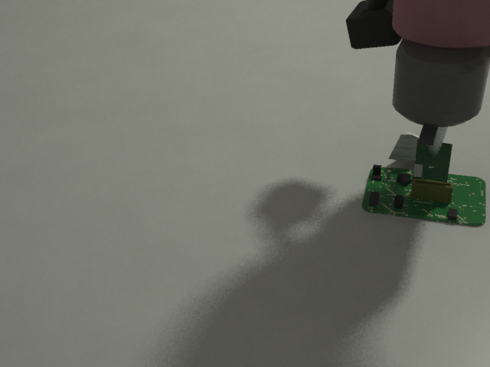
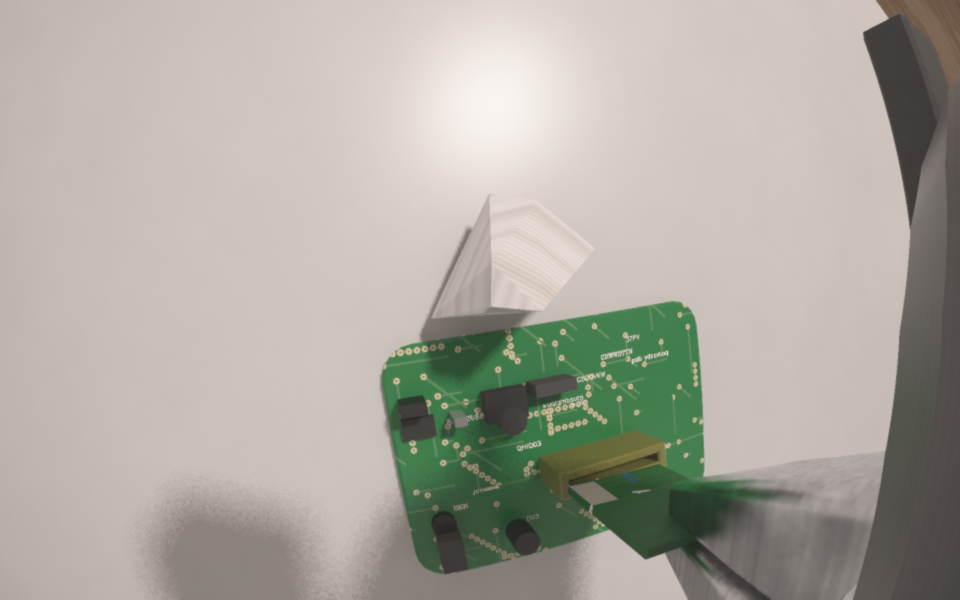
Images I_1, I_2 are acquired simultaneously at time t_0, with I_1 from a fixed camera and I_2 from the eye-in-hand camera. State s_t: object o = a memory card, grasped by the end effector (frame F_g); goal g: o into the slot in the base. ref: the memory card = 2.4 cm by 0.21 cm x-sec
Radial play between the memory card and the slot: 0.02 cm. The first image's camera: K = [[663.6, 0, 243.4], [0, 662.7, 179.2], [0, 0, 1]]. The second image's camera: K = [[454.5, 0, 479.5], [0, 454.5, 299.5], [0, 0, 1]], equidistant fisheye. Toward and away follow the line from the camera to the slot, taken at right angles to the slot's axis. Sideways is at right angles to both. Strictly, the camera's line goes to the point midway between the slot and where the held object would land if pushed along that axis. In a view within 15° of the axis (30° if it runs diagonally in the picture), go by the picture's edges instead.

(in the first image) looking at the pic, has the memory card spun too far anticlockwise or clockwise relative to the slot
clockwise
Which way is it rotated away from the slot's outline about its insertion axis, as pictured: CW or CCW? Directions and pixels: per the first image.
CW
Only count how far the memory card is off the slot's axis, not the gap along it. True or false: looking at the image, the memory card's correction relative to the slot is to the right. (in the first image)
True
